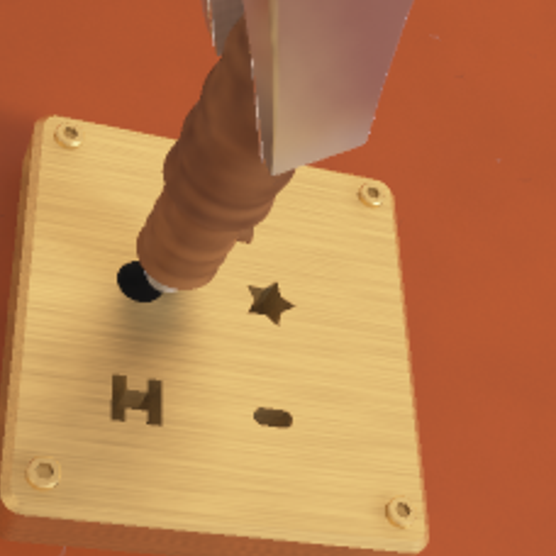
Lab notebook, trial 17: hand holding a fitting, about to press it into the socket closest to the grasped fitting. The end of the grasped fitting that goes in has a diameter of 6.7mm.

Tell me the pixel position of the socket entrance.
x=140, y=281
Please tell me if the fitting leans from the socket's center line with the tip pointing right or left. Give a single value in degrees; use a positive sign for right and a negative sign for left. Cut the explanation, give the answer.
-1
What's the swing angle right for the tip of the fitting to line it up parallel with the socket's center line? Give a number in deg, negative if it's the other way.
+1
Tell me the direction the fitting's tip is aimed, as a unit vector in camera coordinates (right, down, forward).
[-0.38, 0.52, 0.76]
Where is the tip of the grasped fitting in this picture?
x=165, y=274
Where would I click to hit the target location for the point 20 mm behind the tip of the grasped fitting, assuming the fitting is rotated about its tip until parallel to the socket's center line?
x=203, y=201
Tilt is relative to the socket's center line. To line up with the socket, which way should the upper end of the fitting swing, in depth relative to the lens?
Away from the lens
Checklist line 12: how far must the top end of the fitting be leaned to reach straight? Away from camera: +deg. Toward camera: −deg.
2°
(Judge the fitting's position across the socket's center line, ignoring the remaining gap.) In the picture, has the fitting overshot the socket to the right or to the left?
It has overshot to the right.
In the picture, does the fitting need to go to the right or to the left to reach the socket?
It needs to go to the left.
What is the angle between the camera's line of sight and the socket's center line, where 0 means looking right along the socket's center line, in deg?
36
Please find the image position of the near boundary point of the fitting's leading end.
x=157, y=290
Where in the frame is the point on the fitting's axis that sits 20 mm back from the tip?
x=204, y=206
